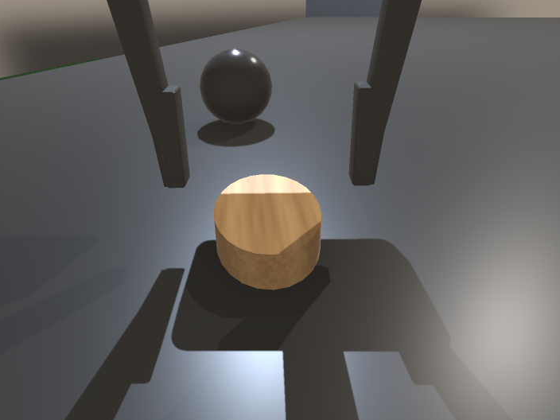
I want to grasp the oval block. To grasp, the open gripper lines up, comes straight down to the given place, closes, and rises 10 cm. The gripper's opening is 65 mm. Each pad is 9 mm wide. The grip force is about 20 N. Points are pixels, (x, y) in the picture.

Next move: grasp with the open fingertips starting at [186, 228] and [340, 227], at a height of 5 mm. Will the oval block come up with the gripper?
Yes
